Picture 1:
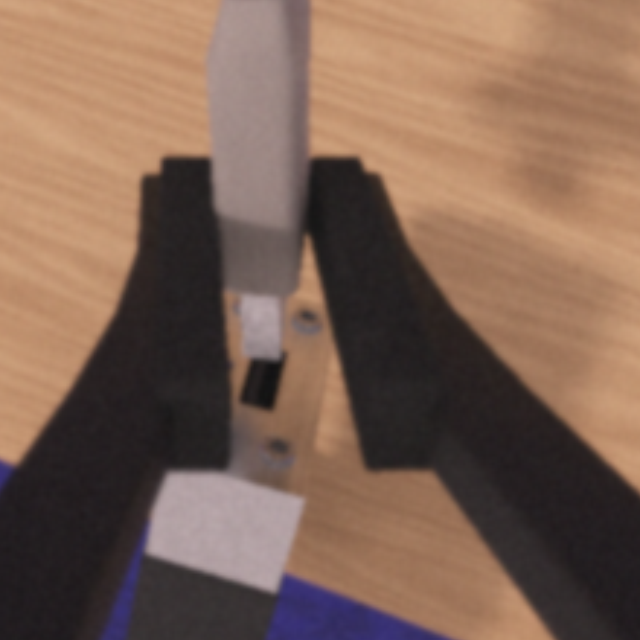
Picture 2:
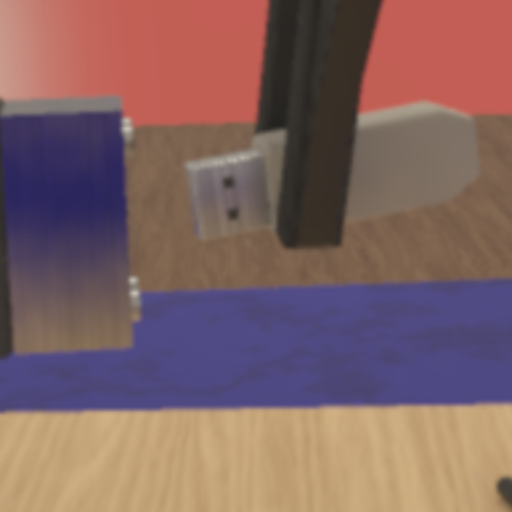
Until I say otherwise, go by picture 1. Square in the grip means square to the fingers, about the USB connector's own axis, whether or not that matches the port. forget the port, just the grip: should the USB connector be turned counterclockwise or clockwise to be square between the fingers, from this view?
counterclockwise
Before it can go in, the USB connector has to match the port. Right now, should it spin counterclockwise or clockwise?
clockwise
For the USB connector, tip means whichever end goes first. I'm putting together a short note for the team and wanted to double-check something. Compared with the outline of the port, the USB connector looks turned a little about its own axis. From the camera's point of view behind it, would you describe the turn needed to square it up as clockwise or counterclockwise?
Clockwise
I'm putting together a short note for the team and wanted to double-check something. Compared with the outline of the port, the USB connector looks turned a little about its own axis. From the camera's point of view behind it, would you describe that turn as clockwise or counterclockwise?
Counterclockwise
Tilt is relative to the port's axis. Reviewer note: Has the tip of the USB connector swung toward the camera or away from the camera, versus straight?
The tip has swung 7° away from the camera.
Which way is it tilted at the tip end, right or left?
right
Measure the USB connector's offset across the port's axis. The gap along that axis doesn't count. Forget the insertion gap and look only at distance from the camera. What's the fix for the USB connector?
Move it away from the camera.
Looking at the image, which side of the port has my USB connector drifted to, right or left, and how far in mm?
Left, 1 mm
